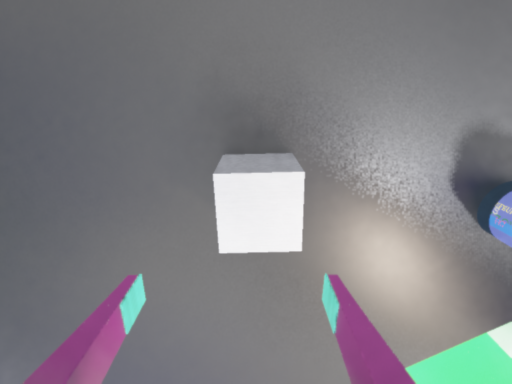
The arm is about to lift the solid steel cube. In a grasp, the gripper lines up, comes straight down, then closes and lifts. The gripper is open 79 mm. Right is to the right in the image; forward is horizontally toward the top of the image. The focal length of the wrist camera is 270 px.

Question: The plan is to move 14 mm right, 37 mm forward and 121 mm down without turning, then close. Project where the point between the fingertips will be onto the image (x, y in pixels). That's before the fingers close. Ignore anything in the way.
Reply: (260, 149)

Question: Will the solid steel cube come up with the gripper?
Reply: No.
